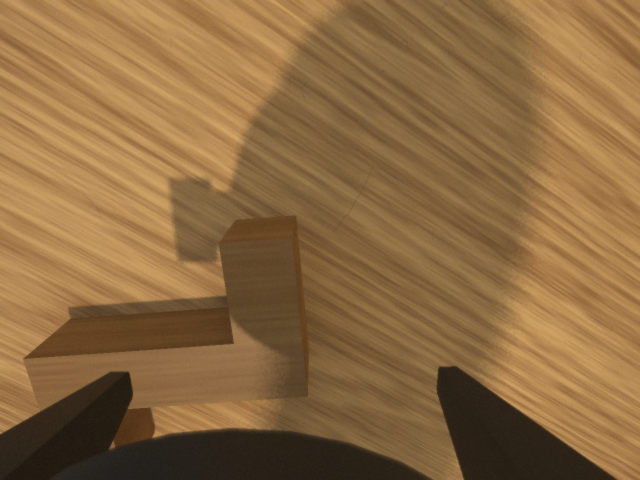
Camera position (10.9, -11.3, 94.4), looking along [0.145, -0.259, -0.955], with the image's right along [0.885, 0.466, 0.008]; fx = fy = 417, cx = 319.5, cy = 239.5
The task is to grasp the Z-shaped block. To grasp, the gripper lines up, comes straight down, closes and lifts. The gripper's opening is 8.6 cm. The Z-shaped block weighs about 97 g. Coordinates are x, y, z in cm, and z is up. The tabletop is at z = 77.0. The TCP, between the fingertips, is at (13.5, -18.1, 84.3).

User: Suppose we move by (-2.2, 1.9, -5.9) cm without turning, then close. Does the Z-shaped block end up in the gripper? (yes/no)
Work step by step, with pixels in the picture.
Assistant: Open fingertips: (159, 231) and (375, 228)
Their height above the table: 1.4 cm
Way in: clear.
The fingers overlap it by 1.9 cm from their tips.
Width at the pads: 2.5 cm
Once gripped, the pads press on it head-on.
Weight: about 97 g
Center of mass: (180, 354), 6.7 cm horizontally from the middle of where it's gripped
The pads can hold that.
Answer: yes
